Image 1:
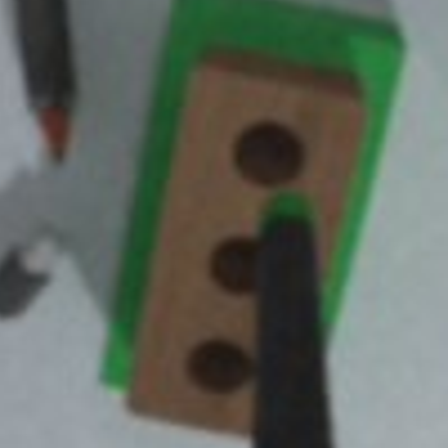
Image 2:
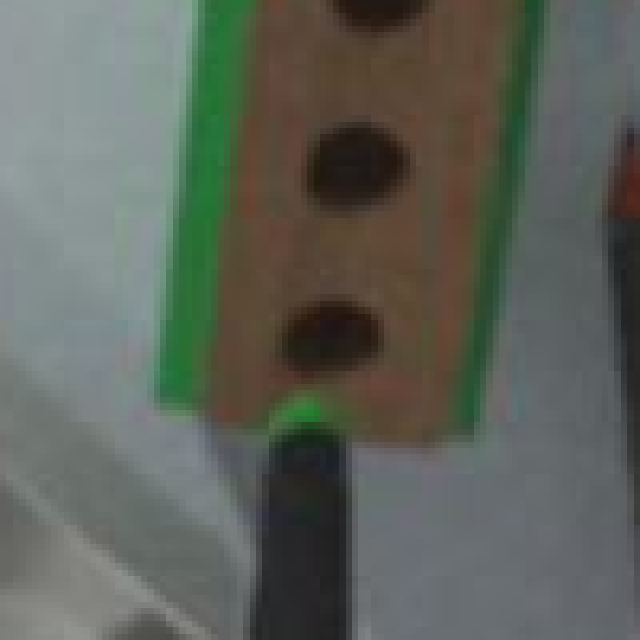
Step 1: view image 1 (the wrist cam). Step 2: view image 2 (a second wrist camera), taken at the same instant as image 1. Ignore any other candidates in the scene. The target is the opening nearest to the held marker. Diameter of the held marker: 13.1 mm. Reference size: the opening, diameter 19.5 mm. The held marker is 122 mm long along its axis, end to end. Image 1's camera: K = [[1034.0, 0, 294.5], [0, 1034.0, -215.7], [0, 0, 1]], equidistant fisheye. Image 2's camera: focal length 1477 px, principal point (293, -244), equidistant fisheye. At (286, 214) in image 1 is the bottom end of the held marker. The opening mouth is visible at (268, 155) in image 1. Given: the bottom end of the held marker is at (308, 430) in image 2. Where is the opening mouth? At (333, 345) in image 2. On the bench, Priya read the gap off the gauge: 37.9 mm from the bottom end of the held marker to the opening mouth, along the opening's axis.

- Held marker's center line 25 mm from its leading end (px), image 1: (287, 266)
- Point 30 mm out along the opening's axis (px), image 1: (265, 198)
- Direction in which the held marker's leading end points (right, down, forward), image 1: [-0.02, -0.05, 1.00]
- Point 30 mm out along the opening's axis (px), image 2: (337, 412)
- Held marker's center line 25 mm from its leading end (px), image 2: (306, 495)
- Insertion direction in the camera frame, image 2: [0.00, 0.00, 1.00]
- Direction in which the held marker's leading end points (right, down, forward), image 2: [0.02, 0.05, 1.00]
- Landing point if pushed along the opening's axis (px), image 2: (306, 344)
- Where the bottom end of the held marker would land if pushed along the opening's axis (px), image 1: (287, 157)
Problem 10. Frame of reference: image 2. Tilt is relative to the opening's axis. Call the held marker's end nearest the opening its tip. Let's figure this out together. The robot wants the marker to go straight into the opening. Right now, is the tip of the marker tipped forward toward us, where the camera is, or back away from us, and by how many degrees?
Back away from us, 3 degrees.
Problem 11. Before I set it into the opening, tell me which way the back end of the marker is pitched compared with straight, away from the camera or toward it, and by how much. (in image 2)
Toward the camera by 3°
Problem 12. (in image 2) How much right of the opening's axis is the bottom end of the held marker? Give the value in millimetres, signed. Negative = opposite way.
-4.9
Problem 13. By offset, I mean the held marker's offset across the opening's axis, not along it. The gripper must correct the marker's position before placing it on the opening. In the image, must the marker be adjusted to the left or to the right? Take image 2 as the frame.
To the right
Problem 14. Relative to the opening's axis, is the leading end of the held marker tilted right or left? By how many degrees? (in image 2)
1° right
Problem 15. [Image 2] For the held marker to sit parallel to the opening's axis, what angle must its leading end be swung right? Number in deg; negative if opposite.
-1
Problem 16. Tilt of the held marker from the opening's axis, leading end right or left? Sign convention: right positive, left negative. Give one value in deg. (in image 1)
-1
